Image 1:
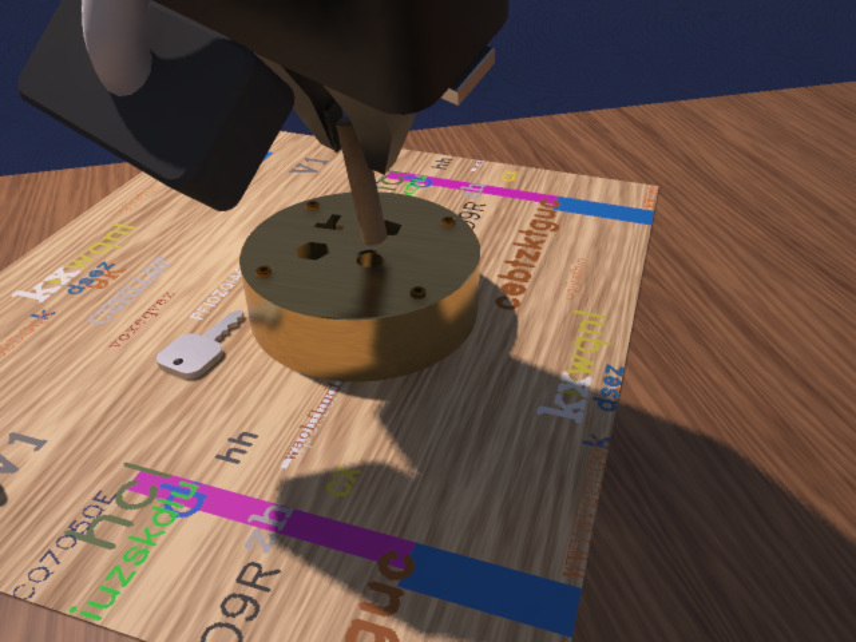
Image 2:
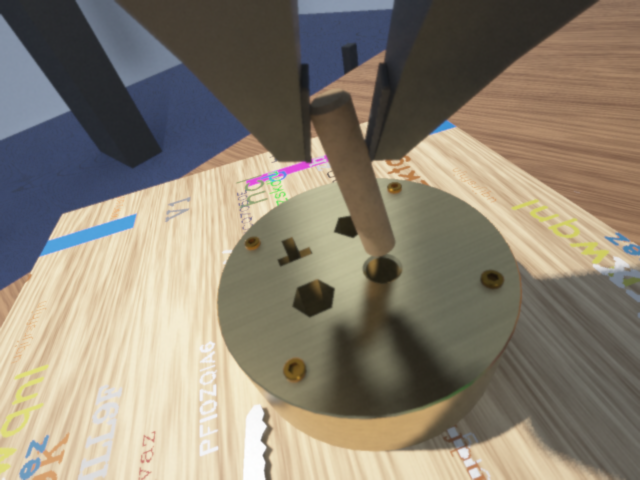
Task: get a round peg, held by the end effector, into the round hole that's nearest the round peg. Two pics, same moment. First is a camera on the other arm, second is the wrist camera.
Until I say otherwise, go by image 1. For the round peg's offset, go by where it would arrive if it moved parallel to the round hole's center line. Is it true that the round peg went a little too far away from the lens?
Yes
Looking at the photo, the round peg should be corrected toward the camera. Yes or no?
Yes
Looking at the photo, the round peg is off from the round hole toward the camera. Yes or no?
No
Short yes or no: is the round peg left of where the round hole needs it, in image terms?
No
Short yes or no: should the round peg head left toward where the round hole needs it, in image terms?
Yes
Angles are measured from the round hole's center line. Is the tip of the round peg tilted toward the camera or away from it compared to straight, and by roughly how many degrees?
Toward the camera, 7°
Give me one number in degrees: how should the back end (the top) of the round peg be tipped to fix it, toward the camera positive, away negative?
+7°
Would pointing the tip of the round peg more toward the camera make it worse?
Yes
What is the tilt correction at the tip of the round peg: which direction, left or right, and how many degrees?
Left, 9°
